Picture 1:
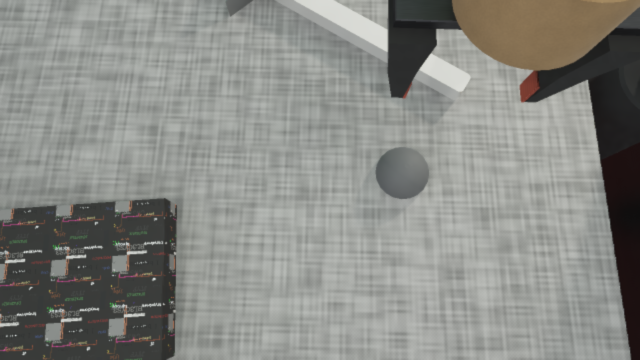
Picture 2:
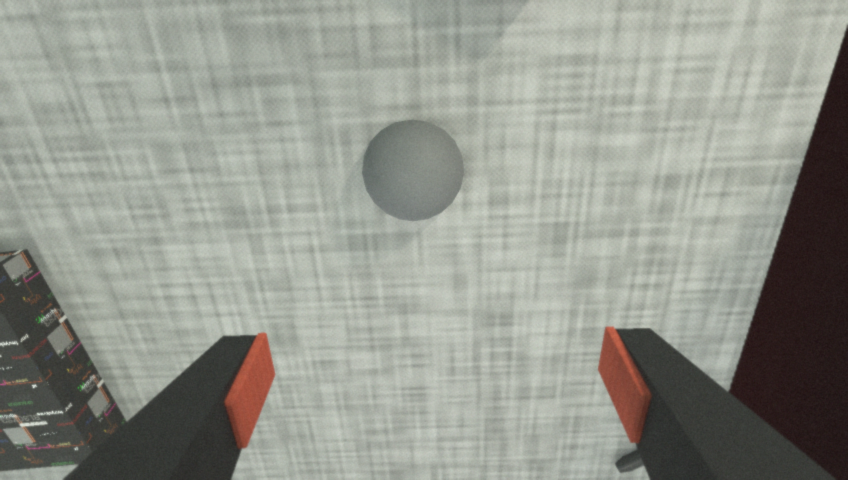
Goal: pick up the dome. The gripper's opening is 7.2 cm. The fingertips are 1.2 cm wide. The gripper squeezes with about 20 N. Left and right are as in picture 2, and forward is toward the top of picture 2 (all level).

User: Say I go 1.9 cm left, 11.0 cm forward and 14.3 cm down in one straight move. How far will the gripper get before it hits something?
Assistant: About 16.9 cm
